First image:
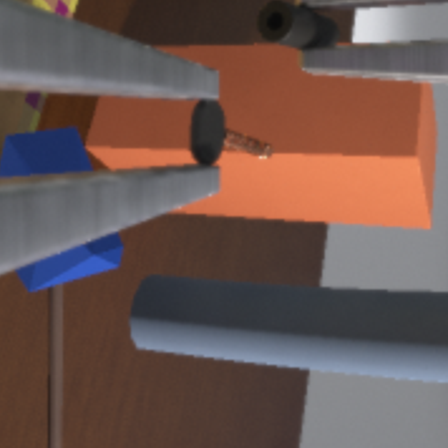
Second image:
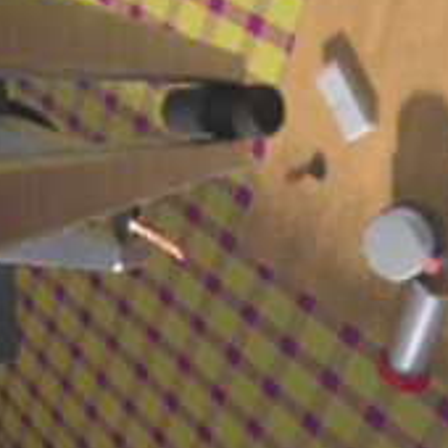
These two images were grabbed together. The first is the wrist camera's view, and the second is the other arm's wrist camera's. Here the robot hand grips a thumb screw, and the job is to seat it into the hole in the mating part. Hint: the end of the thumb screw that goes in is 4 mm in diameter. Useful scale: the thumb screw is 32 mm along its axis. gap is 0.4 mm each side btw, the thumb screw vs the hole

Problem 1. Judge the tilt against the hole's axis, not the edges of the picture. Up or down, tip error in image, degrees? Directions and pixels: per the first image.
Down 11°

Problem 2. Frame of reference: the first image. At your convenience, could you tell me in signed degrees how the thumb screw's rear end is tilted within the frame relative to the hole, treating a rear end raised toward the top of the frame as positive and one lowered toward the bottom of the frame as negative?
+11°
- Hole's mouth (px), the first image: (274, 21)
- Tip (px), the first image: (267, 151)
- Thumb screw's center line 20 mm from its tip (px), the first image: (225, 137)
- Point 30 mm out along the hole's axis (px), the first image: (209, 2)
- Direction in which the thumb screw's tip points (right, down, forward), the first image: [0.47, 0.15, 0.87]
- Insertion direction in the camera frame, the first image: [0.47, -0.04, 0.88]
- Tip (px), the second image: (186, 252)
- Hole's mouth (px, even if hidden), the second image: (180, 110)
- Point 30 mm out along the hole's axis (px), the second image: (113, 110)
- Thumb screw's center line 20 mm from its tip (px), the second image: (141, 226)
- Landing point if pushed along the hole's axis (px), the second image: (190, 253)
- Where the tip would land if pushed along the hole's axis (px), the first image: (270, 151)
